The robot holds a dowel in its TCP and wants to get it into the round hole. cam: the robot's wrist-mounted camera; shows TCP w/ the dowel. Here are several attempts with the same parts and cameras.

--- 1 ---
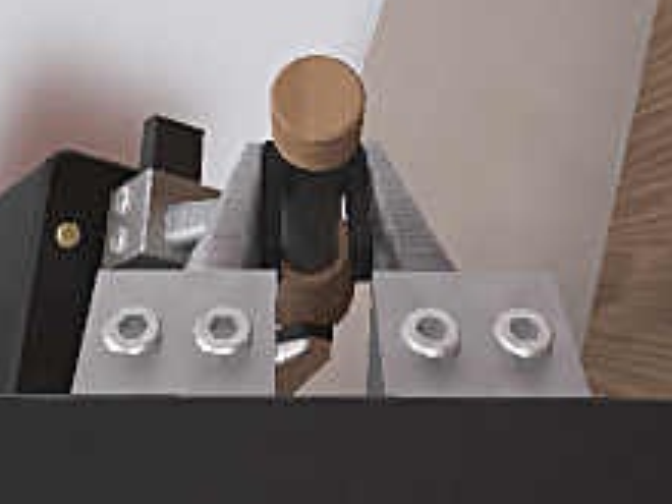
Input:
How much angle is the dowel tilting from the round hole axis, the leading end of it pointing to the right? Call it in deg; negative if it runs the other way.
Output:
0
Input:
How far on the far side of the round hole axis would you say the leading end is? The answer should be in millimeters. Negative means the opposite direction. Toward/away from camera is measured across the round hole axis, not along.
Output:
-2
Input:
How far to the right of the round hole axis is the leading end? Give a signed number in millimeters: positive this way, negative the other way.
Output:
0
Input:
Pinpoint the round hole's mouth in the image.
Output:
[308, 241]
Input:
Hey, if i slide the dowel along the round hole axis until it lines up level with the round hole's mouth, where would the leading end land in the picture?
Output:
[309, 257]
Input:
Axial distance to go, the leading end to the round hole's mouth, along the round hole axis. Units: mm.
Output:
7 mm

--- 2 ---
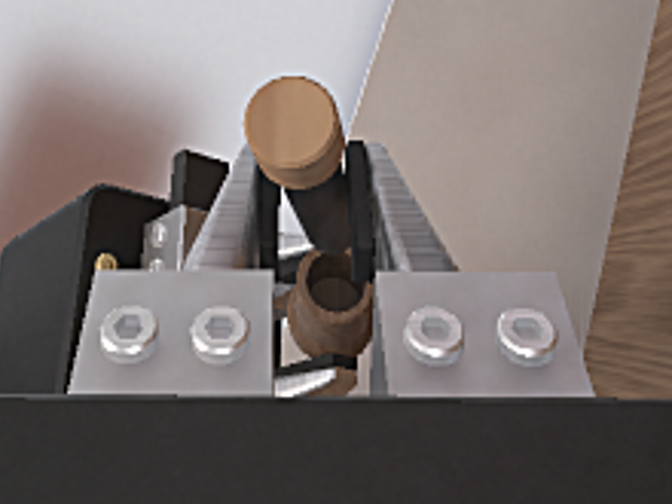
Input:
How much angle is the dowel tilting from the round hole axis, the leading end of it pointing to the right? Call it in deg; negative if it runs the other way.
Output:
7
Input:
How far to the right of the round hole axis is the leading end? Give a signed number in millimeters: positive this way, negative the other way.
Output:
-2
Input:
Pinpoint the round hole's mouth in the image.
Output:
[336, 281]
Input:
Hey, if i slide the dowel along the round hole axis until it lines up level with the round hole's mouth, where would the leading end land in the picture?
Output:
[326, 280]
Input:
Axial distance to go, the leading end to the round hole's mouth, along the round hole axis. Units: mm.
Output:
26 mm

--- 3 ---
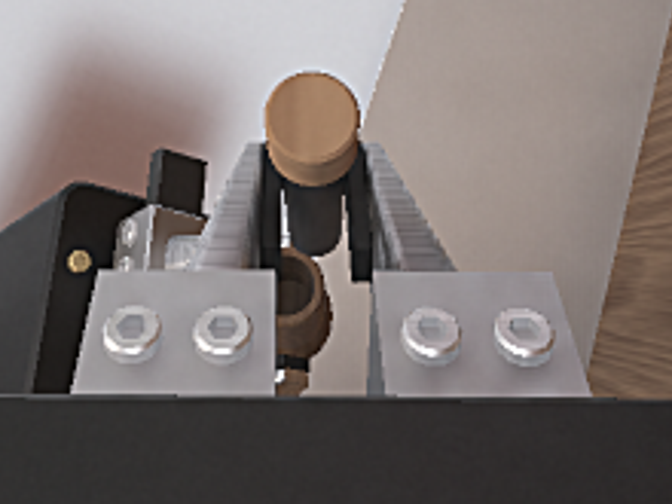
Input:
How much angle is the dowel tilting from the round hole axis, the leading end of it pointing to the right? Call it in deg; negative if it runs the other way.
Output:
0
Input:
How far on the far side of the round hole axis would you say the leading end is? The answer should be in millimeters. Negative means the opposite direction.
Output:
0
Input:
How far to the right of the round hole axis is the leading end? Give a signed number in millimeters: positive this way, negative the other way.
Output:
5
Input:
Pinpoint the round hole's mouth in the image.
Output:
[285, 285]
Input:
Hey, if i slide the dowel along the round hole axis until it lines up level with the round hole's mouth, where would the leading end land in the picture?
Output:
[315, 285]
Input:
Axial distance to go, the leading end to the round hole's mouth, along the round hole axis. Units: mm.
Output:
29 mm

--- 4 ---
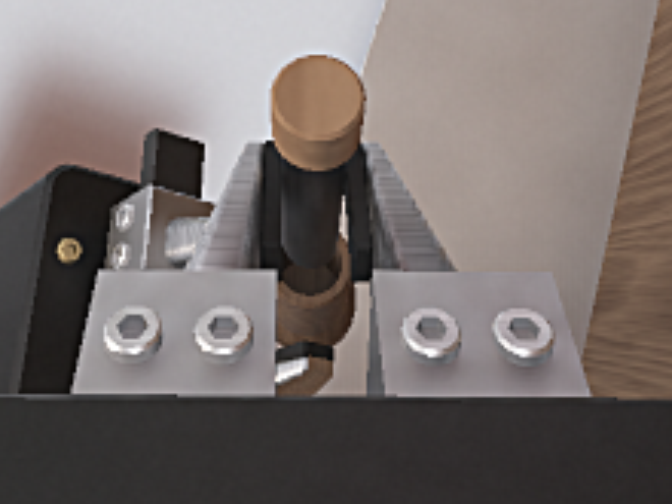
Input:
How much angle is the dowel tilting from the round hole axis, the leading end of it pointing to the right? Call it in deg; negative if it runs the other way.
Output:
0
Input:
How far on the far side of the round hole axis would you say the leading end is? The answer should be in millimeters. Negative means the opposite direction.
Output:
0
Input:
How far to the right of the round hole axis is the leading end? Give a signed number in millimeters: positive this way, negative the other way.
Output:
0
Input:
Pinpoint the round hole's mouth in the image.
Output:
[309, 261]
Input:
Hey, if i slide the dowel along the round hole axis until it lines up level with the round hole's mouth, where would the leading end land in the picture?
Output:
[309, 261]
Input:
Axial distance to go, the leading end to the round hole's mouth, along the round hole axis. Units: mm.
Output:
9 mm

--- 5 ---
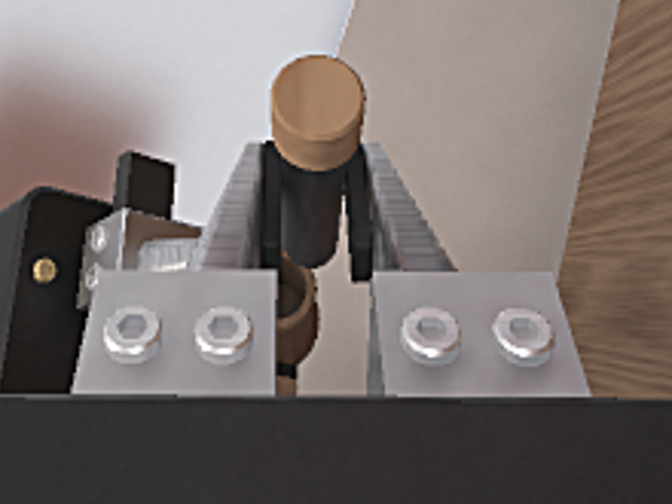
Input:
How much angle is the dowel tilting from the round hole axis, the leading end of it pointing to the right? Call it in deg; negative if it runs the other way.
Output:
2
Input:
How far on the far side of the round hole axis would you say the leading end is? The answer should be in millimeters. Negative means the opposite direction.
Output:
1
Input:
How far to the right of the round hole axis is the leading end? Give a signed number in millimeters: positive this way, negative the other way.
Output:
5
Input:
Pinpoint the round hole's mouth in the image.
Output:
[275, 286]
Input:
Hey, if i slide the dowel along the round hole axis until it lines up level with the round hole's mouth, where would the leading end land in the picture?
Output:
[304, 285]
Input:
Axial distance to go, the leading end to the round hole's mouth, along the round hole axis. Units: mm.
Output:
21 mm

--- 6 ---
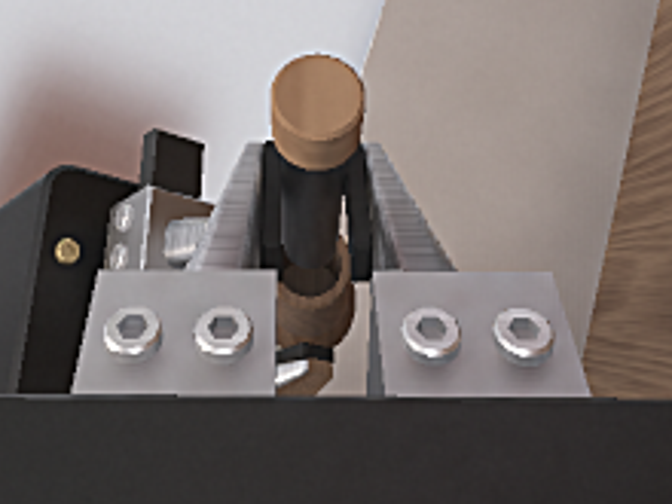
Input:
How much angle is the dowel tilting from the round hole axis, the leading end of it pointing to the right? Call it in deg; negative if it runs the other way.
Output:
0
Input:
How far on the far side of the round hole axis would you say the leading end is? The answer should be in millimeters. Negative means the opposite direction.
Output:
0
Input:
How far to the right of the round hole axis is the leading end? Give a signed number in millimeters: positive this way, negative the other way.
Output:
0
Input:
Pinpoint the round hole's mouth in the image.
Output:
[308, 262]
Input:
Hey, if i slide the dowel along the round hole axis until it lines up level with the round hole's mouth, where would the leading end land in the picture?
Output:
[309, 260]
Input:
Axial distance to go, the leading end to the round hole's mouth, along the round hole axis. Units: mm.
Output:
8 mm

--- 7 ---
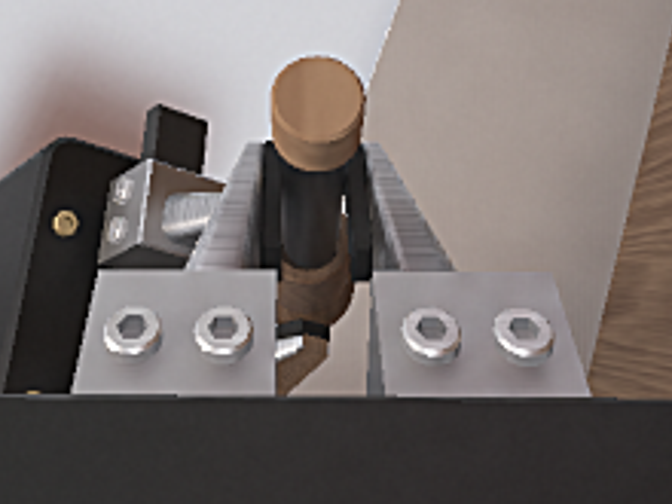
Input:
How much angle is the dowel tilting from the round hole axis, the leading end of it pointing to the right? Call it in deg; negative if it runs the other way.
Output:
0
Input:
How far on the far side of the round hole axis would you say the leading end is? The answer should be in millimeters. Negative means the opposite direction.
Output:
-1
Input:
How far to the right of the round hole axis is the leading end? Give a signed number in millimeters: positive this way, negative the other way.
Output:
1
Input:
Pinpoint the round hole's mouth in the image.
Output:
[306, 236]
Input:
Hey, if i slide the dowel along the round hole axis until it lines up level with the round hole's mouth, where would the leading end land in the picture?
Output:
[310, 245]
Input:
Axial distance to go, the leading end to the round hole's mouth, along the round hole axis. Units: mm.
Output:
2 mm

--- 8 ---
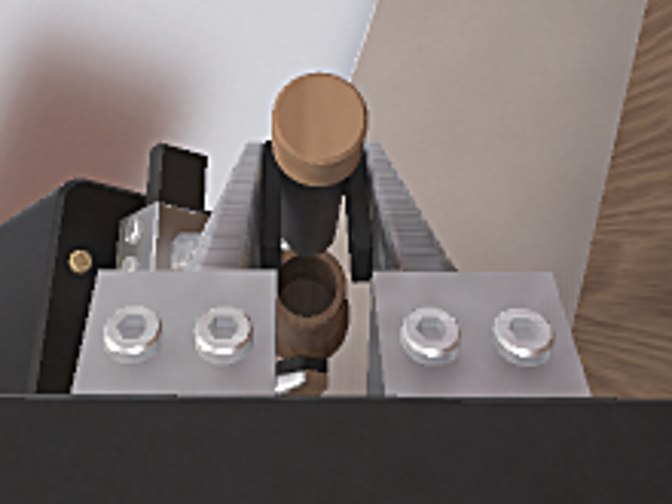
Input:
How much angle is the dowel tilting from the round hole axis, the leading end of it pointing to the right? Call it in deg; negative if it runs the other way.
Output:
-1
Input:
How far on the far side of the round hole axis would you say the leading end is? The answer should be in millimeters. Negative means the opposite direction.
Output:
2
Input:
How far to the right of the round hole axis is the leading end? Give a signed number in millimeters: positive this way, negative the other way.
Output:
0
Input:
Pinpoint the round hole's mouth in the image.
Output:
[306, 285]
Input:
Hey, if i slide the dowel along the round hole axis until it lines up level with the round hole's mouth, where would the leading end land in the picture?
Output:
[305, 274]
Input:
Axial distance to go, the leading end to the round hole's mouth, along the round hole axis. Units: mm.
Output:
24 mm
